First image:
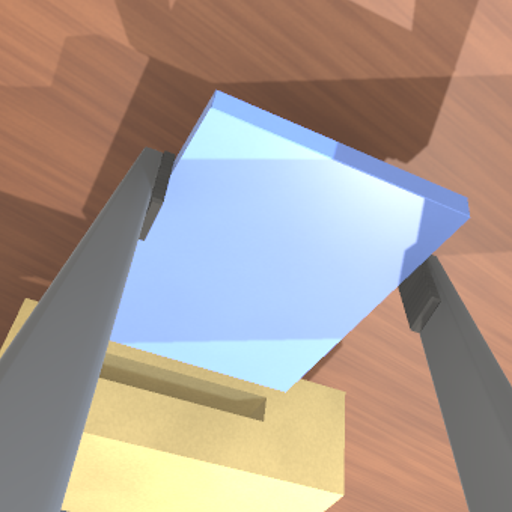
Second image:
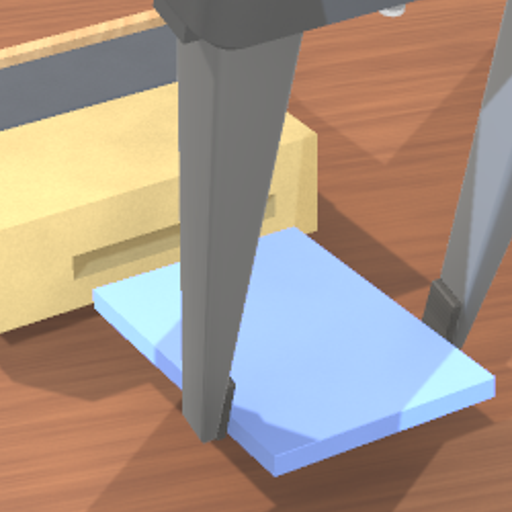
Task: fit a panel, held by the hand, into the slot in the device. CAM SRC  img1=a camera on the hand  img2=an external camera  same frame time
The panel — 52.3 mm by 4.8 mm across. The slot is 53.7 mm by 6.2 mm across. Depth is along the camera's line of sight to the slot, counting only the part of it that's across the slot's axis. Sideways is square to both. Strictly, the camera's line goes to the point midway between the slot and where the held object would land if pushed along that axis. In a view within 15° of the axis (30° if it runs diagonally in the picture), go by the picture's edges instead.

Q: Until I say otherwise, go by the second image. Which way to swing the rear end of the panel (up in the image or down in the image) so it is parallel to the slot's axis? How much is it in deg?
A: down, 1°
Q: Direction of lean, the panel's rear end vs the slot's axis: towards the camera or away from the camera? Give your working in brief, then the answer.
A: Tip at [195, 266]
50 mm back along its center line: [312, 363]
If it were straight, that would be at [315, 371]
The difference has a component of 7.7 px towards the camera
At about 3.35 px/mm, that's 7.7 / 3.35 = 2.3 mm
Its rear end leans asin(2.3 / 50) = 3° that way, so its tip points away from the camera
So: towards
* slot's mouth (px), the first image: [166, 382]
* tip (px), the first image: [189, 353]
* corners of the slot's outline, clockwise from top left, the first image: [62, 340], [266, 397], [263, 421], [51, 365]
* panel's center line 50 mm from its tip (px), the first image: [279, 242]
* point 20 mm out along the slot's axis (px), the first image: [195, 341]
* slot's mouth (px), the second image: [176, 235]
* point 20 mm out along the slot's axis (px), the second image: [220, 274]
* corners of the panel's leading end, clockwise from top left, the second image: [92, 289], [294, 226], [294, 244], [93, 307]
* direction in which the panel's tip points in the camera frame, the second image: [-0.49, -0.36, 0.79]
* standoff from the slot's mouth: 11.2 mm
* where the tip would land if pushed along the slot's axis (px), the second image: [171, 244]
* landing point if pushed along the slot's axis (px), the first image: [173, 376]
